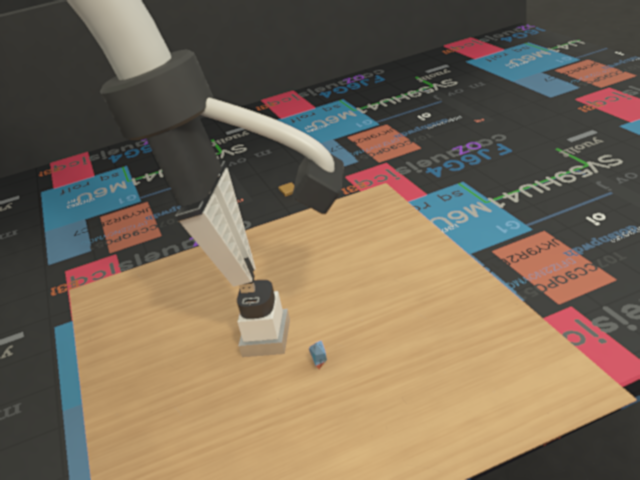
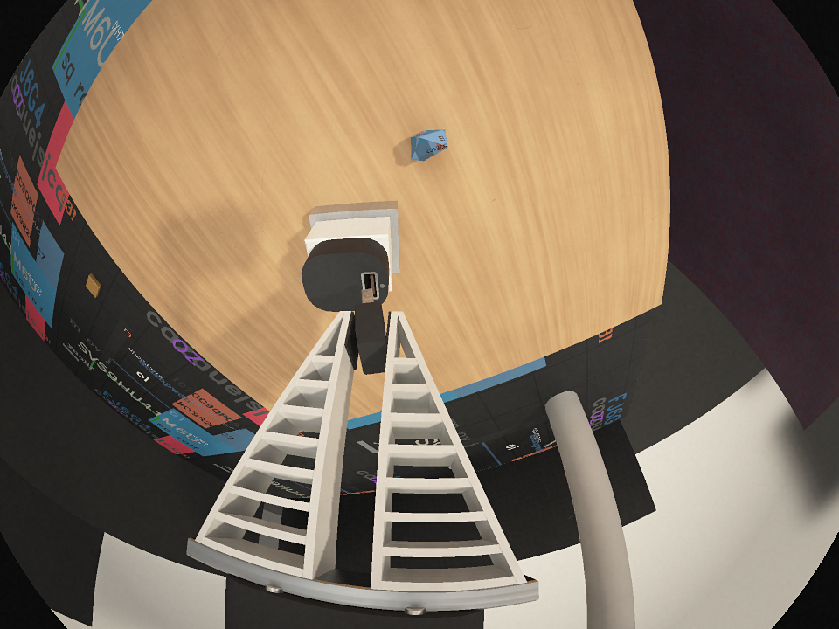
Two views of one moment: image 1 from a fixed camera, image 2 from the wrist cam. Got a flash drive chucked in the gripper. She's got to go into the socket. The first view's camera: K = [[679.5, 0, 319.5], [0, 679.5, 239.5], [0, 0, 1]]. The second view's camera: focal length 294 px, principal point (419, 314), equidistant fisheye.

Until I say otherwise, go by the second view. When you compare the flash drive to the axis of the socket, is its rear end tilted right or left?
right

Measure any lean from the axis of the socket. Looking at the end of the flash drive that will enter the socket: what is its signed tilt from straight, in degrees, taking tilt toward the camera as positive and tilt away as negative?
-2°

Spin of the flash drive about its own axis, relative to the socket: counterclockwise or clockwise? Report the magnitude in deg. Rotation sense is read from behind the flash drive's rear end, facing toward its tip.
0 degrees
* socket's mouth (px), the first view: (250, 300)
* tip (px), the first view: (248, 290)
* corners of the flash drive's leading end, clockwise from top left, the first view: (241, 289), (255, 288), (254, 291), (241, 293)
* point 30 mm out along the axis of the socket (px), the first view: (243, 272)
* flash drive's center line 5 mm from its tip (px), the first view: (246, 286)
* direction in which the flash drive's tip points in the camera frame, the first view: [0.16, 0.76, 0.63]
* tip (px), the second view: (368, 300)
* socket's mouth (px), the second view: (370, 286)
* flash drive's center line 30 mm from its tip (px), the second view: (373, 353)
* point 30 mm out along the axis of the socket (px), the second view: (364, 332)
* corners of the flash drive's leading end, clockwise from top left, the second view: (361, 289), (372, 288), (375, 311), (364, 312)
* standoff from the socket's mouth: 11.0 mm
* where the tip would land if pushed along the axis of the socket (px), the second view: (370, 285)
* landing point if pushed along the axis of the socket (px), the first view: (251, 300)

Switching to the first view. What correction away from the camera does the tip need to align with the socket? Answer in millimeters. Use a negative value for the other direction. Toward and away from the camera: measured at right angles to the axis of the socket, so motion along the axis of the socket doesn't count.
0.0
